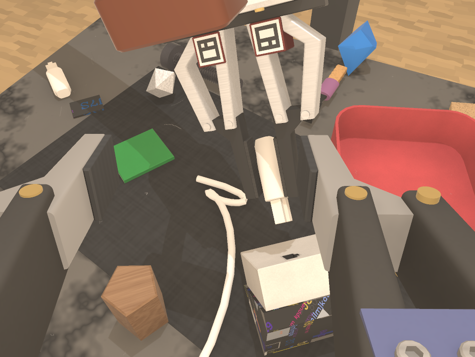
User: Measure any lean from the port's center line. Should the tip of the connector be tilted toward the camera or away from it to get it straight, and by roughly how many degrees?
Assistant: Away from the camera, 7.3°
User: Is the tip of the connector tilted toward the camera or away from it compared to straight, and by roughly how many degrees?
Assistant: Toward the camera, 7.3°
